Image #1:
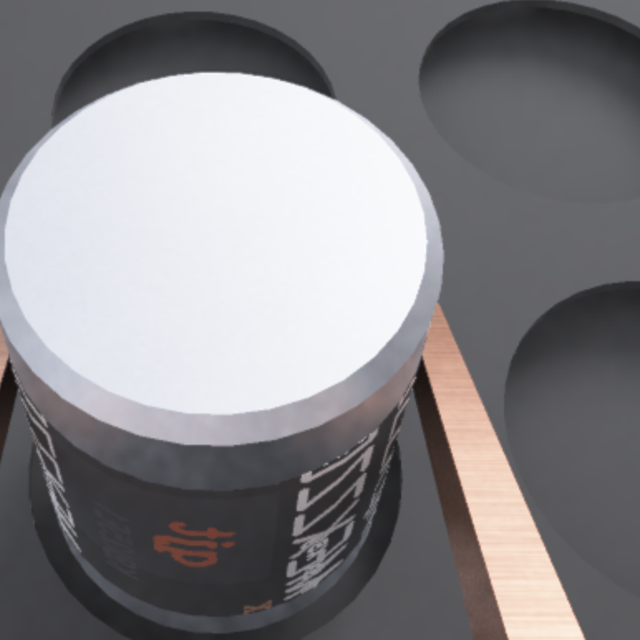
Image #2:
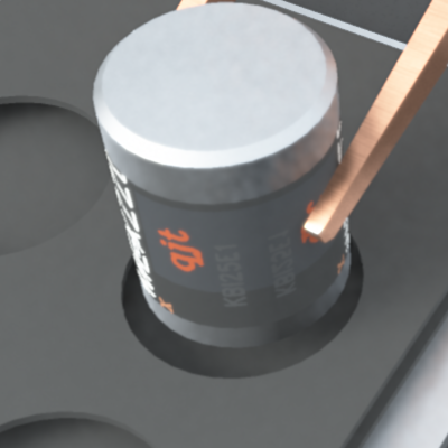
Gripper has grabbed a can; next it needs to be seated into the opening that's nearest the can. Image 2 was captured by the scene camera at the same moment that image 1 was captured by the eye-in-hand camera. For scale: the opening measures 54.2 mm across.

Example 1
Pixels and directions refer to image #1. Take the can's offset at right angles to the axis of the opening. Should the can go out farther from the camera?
Yes

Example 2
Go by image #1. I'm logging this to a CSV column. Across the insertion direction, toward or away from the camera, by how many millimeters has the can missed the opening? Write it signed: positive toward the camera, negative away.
2

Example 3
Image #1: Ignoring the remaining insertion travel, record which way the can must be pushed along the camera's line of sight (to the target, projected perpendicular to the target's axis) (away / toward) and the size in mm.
Away, 2 mm
